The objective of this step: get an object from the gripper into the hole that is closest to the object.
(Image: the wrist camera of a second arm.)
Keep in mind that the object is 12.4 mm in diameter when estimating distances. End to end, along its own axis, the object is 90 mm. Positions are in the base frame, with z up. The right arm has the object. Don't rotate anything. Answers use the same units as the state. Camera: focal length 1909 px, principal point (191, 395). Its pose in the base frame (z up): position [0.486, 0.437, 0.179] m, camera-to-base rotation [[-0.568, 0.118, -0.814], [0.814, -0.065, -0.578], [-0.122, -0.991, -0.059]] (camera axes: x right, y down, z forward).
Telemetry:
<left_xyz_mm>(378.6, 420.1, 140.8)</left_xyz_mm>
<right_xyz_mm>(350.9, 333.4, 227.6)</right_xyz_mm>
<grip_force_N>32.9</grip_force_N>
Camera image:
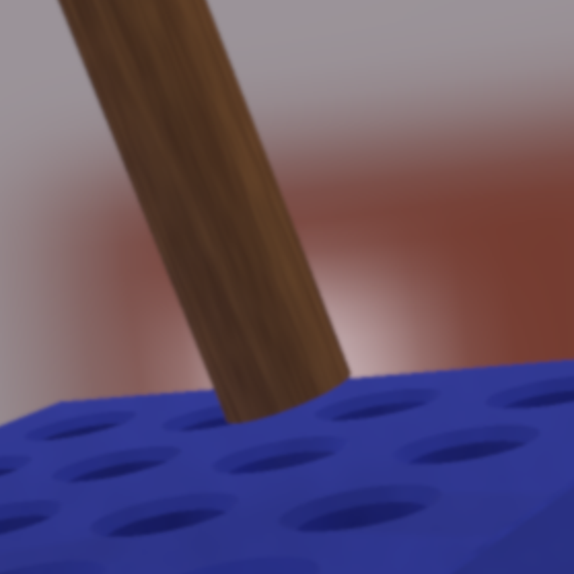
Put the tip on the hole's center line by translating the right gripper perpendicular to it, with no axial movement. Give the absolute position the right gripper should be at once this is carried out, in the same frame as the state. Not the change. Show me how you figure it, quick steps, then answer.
Now at (350.9, 333.4, 227.6)
Move by (-2.6, 3.8, 0.3)
x: 350.9 - 2.6 = 348.3
y: 333.4 + 3.8 = 337.2
z: 227.6 + 0.3 = 227.9
=> (348.3, 337.2, 227.9)
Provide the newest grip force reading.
32.9 N
